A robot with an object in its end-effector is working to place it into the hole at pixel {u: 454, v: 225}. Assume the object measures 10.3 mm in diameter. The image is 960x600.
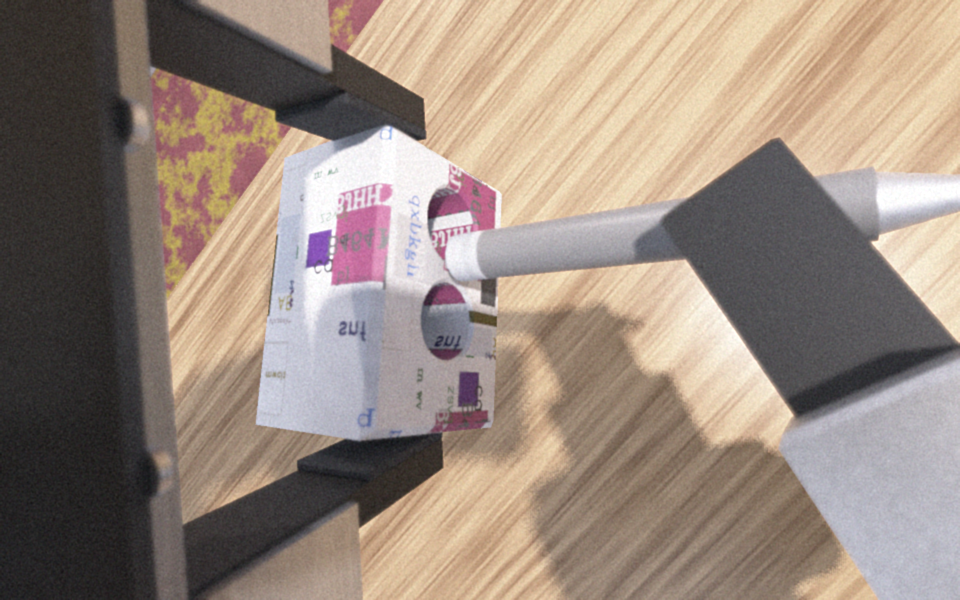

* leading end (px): (456, 258)
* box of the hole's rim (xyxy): [429, 187, 476, 263]
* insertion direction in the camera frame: [-0.82, 0.06, 0.57]
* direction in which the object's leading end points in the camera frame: [-0.82, 0.06, 0.57]
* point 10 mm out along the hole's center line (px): (490, 219)
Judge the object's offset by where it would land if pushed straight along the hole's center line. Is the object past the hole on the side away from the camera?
No
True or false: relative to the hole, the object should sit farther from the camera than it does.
True
